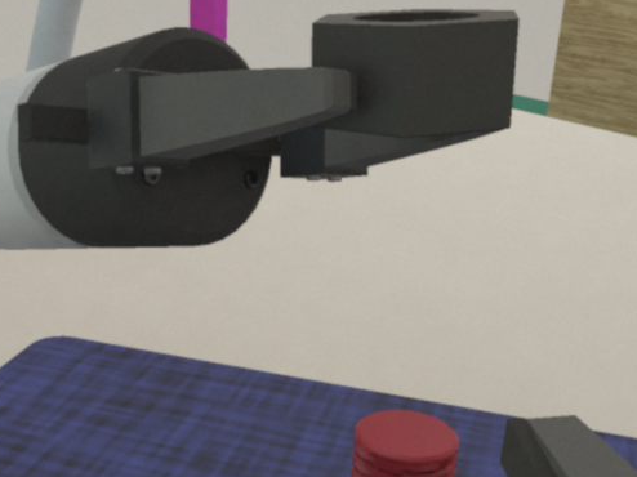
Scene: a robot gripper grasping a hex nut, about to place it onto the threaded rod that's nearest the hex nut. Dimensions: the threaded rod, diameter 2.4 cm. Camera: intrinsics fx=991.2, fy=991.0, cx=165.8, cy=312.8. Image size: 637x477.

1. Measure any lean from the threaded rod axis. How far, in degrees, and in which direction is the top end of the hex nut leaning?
3° to the left

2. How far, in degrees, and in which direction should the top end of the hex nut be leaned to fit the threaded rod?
3° to the right

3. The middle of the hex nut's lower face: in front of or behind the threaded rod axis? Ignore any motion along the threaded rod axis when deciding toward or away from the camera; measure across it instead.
behind

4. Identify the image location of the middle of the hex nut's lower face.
[410, 118]

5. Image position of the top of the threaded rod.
[407, 432]

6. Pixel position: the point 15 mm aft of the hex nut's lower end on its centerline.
[414, 44]

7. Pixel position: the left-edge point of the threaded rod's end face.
[359, 426]

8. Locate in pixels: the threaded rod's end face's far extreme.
[408, 410]

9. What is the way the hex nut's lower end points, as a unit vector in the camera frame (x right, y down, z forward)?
[0.04, 0.94, 0.35]

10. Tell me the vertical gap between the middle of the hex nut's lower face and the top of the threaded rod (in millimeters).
70

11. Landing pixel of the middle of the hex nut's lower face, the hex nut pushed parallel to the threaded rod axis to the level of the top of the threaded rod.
[380, 418]
